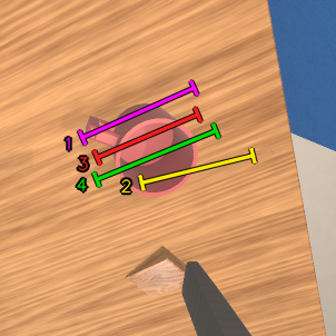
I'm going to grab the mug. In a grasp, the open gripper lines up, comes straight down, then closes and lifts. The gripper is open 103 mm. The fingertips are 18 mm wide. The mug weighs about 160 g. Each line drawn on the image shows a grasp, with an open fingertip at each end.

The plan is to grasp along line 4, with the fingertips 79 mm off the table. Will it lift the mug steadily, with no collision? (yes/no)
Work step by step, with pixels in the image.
Open fingertips: (96, 179) and (215, 130)
Way in: clear.
Between the pads: nothing. They close 4 mm short of it.
Answer: no
